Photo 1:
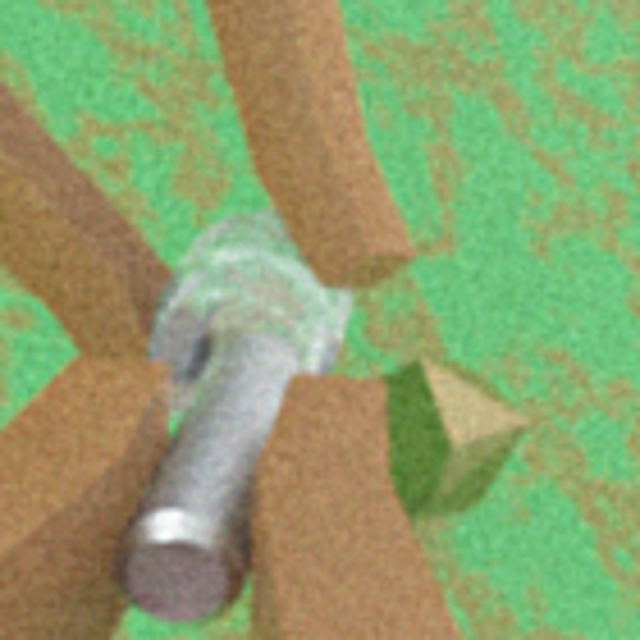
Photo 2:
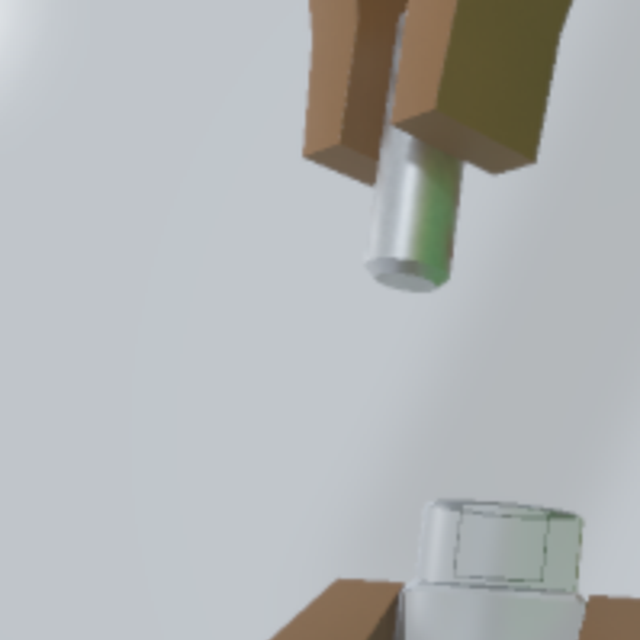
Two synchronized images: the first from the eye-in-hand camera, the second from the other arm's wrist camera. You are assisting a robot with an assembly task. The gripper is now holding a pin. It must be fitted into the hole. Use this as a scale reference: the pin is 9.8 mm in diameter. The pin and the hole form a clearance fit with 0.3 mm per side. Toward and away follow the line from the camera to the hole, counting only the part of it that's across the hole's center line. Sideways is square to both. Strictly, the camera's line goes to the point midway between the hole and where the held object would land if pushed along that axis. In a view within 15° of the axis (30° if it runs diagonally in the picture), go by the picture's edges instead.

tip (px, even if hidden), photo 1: [260, 375]
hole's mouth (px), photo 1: [229, 369]
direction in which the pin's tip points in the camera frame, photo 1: [-0.06, -0.31, 0.95]
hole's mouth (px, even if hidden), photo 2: [505, 510]
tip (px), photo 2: [406, 283]
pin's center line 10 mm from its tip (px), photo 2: [416, 203]
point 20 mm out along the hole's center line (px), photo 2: [523, 348]
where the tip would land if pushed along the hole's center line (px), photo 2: [378, 497]
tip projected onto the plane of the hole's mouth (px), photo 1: [302, 273]
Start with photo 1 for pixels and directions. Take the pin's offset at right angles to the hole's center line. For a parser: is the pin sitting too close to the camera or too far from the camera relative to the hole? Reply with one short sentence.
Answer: It is too close to the camera.
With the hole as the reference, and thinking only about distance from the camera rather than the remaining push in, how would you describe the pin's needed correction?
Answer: Further from the camera
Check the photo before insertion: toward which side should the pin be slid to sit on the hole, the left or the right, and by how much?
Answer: The left, 3.1 mm
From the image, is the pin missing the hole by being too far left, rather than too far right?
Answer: No
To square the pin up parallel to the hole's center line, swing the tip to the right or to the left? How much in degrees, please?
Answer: 0°
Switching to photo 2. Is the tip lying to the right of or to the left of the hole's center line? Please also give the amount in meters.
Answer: 0.0143 m left
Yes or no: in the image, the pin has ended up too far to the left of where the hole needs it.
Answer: Yes
